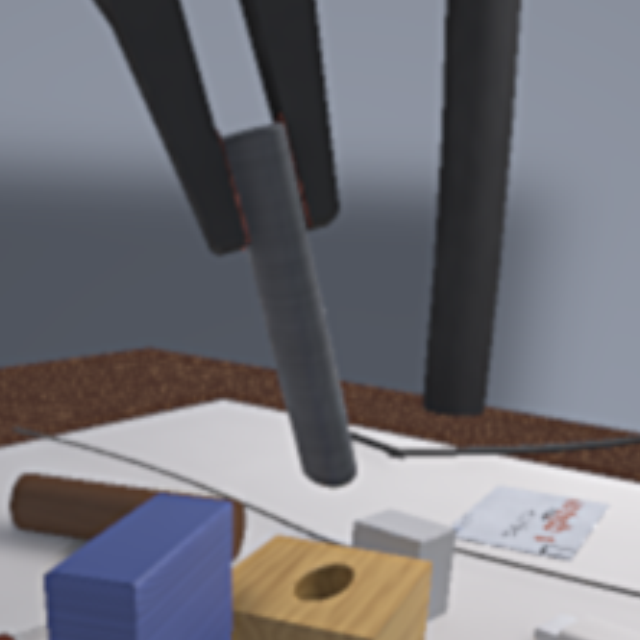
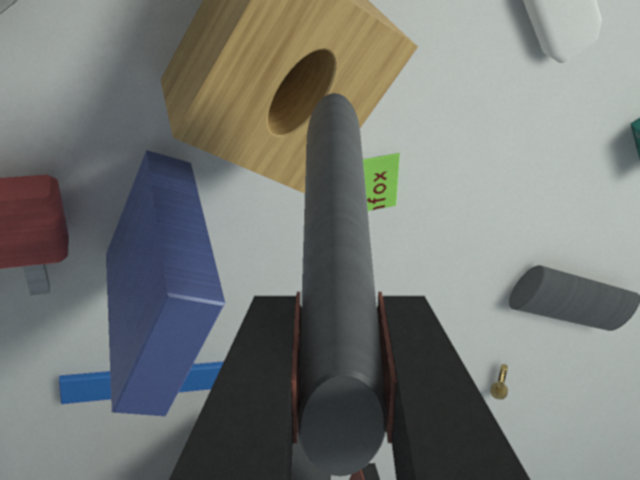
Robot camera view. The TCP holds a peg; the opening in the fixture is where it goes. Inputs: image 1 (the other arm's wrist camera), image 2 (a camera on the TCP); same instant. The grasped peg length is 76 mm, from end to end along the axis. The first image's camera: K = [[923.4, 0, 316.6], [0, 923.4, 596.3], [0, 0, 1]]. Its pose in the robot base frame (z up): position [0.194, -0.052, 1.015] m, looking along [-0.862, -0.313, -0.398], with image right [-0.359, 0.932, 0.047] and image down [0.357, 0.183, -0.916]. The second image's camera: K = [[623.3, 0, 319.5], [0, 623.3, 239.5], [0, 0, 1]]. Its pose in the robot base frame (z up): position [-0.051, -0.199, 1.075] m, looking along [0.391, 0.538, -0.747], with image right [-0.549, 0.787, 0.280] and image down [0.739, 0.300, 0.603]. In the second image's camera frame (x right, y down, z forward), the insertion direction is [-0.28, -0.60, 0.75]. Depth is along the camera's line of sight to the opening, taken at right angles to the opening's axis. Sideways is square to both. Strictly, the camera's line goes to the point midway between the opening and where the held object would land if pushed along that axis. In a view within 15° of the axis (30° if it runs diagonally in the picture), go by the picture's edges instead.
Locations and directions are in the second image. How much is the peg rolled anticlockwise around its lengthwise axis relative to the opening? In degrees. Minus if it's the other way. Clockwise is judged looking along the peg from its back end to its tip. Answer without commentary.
35
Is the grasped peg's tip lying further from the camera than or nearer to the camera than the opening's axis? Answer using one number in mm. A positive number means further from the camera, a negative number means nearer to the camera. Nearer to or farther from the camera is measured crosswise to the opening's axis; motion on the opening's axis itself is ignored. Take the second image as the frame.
-0.8
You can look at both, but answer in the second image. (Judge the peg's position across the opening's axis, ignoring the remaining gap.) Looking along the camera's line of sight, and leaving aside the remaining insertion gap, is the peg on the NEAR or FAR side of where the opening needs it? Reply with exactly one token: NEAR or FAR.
NEAR
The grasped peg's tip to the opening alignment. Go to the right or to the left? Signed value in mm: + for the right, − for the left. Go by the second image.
-0.6
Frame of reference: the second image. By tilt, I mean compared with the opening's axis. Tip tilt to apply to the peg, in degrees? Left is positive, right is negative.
+15°
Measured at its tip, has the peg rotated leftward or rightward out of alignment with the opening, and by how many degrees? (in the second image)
Rightward, 15°
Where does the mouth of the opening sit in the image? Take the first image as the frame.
[323, 581]
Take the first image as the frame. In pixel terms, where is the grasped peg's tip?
[329, 469]
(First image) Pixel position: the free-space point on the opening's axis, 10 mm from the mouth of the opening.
[325, 544]
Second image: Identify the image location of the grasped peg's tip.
[333, 143]
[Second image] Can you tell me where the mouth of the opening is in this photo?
[301, 94]
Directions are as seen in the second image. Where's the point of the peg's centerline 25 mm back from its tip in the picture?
[335, 209]
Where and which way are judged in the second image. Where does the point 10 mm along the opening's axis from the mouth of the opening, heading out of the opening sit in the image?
[311, 111]
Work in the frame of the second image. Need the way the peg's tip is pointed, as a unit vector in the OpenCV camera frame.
[0.00, -0.66, 0.75]
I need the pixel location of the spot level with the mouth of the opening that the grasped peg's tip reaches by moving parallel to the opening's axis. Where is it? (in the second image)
[301, 91]
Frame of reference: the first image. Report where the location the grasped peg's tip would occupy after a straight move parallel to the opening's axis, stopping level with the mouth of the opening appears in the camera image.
[323, 579]
